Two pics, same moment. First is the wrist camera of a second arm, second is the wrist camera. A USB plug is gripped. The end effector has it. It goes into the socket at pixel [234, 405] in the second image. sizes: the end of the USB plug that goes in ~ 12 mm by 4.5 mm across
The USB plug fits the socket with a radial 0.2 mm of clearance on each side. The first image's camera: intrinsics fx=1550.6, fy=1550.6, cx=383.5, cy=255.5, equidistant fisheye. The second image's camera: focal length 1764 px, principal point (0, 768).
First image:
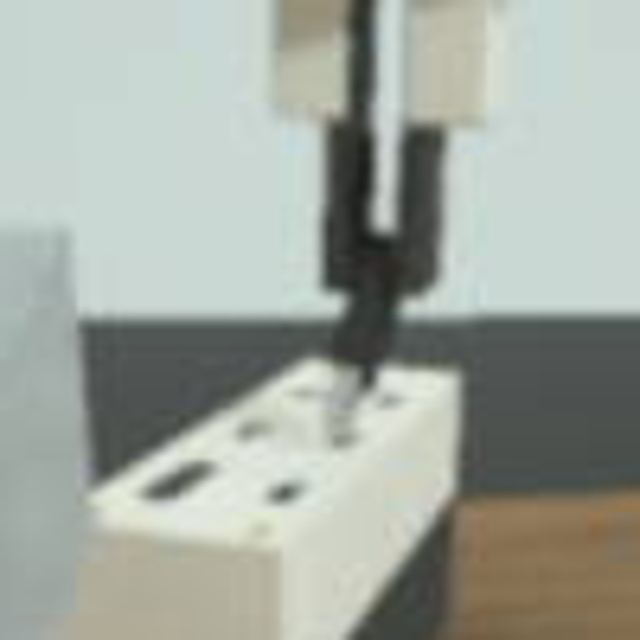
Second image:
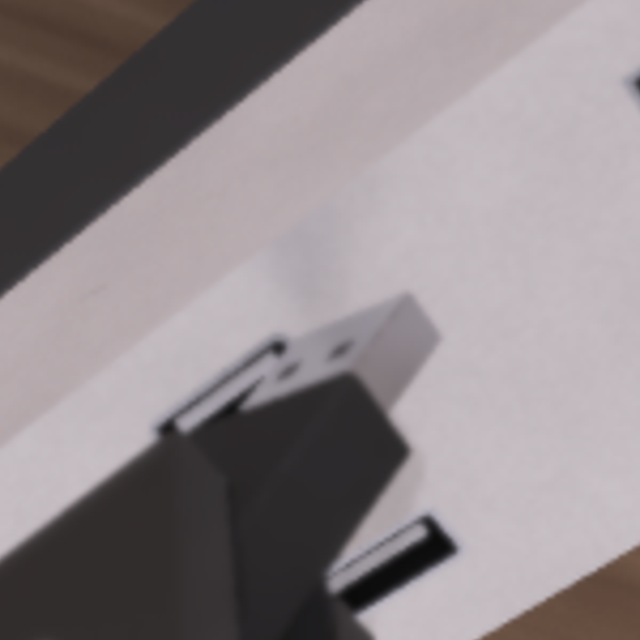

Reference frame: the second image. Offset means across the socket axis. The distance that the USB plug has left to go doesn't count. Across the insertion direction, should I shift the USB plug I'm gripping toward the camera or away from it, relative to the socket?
I should shift it away from the camera.
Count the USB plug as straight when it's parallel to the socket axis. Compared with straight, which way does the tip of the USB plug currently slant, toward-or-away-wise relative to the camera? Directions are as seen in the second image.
Toward the camera
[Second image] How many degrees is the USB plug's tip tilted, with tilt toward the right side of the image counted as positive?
32°
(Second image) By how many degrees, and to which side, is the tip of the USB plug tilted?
32° to the right
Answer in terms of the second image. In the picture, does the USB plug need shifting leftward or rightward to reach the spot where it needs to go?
It needs shifting leftward.
